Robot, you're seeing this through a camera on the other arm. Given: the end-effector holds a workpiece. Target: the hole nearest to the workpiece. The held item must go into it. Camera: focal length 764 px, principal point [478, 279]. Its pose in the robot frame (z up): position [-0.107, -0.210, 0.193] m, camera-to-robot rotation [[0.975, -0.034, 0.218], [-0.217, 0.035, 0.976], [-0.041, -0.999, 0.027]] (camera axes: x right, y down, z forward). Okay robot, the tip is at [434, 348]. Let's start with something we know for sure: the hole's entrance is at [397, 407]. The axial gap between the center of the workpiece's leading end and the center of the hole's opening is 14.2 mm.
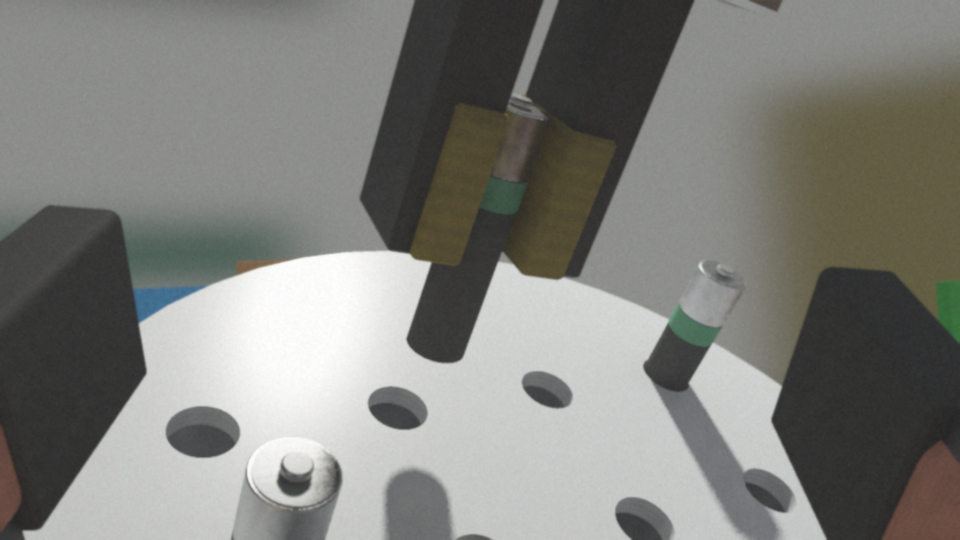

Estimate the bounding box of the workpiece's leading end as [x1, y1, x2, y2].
[406, 332, 462, 364]
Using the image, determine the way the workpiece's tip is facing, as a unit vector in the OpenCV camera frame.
[-0.31, 0.87, 0.38]
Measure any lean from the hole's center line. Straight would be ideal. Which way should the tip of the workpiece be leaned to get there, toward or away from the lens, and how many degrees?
Away from the lens, 8°
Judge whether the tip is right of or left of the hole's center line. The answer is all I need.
right
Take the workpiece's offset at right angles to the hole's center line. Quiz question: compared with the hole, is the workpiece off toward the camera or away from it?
Away from it
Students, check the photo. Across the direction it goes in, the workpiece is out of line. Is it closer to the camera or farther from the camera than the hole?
Farther
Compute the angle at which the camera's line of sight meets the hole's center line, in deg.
49 degrees
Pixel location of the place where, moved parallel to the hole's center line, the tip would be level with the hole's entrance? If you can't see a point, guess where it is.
[413, 407]
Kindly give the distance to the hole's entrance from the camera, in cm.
14.1 cm
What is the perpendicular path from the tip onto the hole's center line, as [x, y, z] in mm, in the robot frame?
[-2.9, -0.7, 0.3]
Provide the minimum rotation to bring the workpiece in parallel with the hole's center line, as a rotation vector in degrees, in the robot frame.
[7, -1, -3]
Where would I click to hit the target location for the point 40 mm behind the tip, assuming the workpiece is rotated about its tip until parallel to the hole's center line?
[508, 140]
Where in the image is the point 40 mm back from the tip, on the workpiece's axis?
[510, 130]
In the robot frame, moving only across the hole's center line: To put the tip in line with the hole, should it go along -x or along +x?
-x
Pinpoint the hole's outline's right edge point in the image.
[427, 417]
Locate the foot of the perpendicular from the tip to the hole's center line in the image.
[418, 347]
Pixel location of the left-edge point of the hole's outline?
[368, 397]
